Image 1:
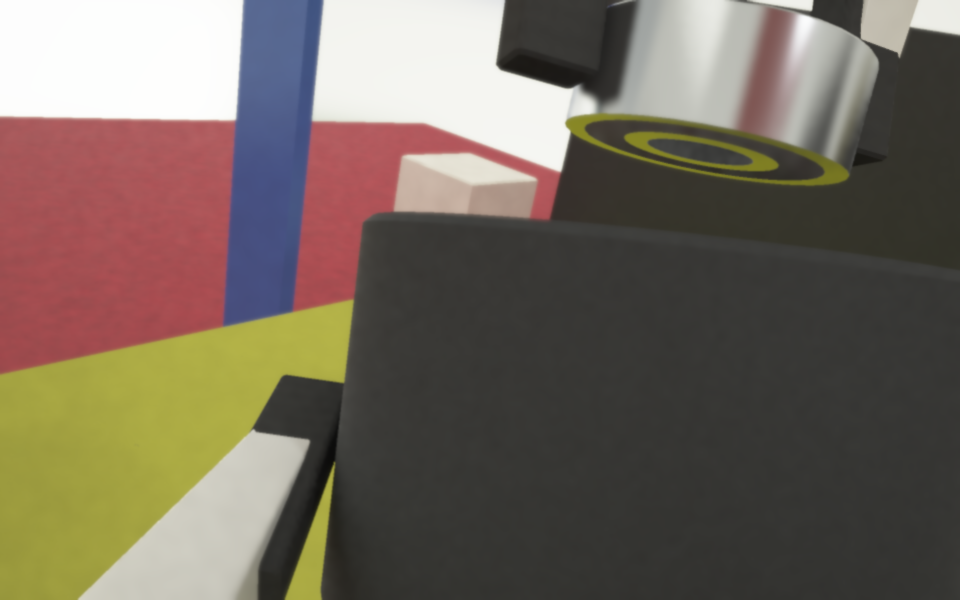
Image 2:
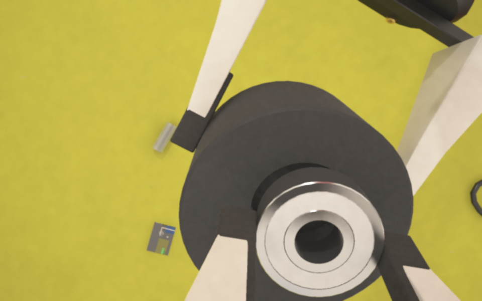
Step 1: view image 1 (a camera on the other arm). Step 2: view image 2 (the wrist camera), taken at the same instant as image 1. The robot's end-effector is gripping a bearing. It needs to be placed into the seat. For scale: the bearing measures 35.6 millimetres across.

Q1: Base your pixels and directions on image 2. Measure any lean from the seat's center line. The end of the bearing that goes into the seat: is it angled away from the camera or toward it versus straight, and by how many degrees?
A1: Away from the camera, 6.3°
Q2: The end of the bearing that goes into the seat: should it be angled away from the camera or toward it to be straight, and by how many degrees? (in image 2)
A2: Toward the camera, 6.3°
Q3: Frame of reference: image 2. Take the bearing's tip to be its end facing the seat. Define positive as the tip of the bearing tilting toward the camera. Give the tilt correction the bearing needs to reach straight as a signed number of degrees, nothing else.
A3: 6.3
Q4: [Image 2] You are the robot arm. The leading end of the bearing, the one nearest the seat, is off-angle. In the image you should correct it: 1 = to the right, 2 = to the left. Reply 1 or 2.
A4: 2
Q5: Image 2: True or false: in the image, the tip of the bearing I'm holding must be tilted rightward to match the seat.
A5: False
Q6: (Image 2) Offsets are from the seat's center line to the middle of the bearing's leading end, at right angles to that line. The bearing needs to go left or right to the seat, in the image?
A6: Left
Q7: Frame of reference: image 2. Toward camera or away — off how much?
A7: 2.8 mm toward the camera.
